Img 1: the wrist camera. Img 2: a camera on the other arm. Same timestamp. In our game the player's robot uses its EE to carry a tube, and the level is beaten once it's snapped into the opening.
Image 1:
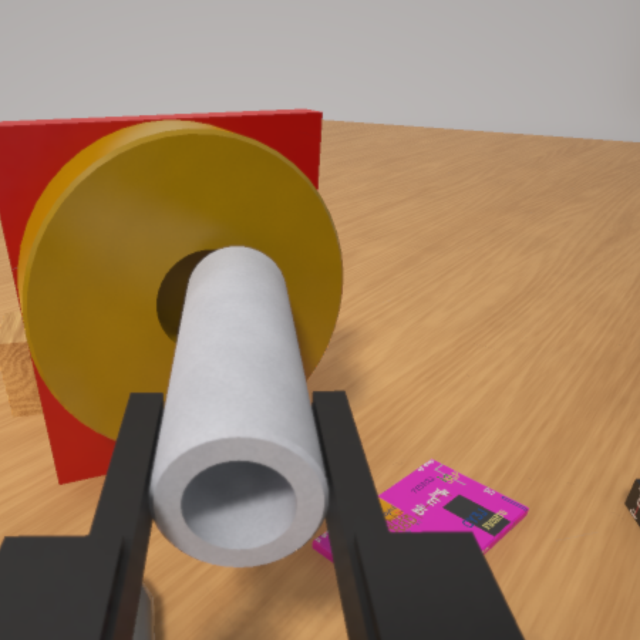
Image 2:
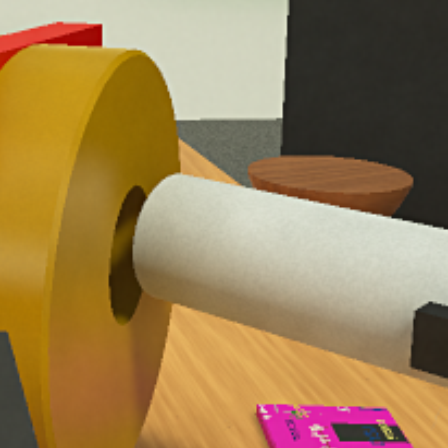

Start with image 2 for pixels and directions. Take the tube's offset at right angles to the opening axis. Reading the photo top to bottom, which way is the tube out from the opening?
Toward the top

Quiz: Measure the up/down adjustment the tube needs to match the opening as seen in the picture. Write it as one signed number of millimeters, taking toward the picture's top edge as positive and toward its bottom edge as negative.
-5.8 mm

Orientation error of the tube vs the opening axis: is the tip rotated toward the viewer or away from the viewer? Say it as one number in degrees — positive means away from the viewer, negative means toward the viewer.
19

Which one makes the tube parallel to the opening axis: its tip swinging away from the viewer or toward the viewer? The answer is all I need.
toward

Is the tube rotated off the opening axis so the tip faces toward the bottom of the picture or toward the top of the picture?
up

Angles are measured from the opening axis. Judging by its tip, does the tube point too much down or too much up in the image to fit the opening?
up

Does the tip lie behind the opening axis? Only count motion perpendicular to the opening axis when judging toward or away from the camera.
yes

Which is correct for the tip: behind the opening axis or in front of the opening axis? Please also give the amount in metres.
0.0056 m behind

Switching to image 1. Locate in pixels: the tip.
(237, 296)

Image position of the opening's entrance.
(208, 302)

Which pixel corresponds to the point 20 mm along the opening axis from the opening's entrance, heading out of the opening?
(228, 325)

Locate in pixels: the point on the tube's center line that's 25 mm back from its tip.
(237, 329)

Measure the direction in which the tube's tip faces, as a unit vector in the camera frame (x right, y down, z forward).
[-0.01, -0.55, 0.84]

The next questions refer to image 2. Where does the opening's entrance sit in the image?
(130, 254)

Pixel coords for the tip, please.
(170, 235)

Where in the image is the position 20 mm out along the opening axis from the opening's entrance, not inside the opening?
(212, 265)

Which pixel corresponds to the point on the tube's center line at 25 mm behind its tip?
(260, 259)

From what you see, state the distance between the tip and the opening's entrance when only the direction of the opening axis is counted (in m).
0.0080

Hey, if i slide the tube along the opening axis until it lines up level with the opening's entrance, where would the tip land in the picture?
(139, 231)

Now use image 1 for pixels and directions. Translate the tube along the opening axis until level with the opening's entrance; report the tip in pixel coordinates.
(228, 288)
